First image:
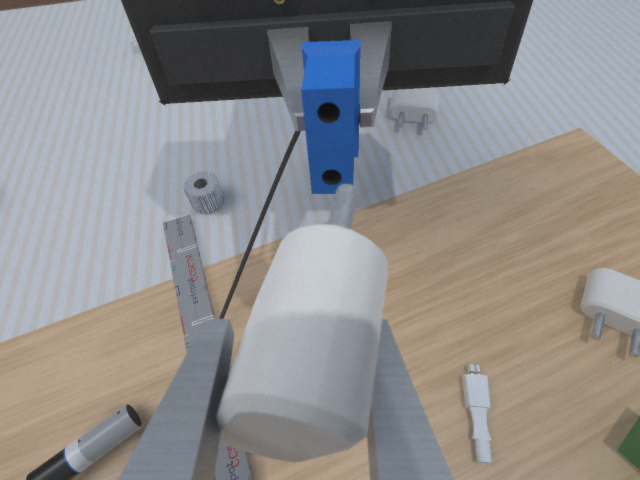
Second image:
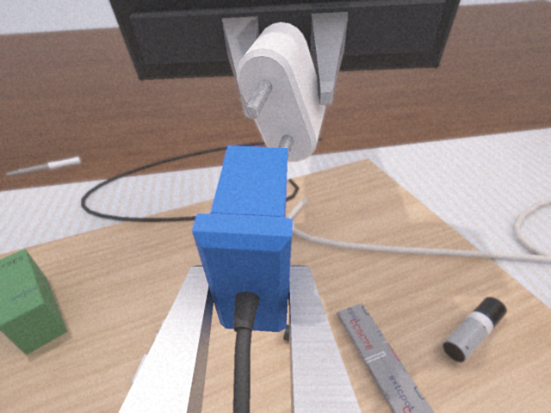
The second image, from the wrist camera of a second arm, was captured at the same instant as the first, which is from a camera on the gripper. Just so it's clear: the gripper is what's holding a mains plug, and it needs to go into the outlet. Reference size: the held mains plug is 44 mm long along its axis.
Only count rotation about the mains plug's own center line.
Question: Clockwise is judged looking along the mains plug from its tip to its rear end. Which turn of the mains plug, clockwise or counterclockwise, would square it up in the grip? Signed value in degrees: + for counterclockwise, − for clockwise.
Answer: -19.3

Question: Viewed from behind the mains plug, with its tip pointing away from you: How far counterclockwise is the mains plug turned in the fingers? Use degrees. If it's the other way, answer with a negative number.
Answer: -19.3

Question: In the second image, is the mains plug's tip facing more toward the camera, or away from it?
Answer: toward

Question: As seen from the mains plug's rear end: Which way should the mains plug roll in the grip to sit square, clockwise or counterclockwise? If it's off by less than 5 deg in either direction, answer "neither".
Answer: counterclockwise

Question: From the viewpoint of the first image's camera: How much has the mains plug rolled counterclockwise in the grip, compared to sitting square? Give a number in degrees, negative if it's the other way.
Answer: -19.3
